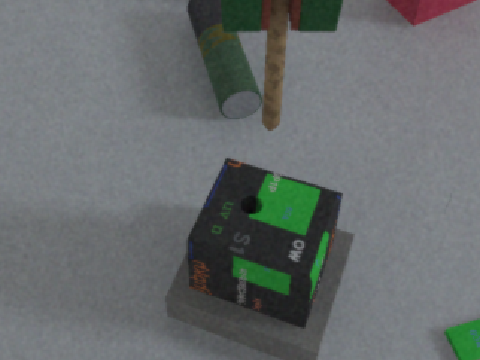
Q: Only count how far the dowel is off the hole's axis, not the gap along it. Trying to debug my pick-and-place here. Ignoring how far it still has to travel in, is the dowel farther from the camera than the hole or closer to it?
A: Farther
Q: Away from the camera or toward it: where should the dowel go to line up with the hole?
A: Toward it
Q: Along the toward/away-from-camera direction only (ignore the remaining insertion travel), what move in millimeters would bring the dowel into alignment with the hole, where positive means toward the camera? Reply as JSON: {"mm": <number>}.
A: {"mm": 5.8}
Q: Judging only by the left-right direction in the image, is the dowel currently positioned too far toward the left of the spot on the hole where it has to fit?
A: No
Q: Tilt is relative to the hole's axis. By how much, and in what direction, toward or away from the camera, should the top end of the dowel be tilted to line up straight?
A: 2.6° toward the camera
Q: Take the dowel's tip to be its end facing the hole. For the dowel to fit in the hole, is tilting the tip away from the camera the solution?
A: Yes
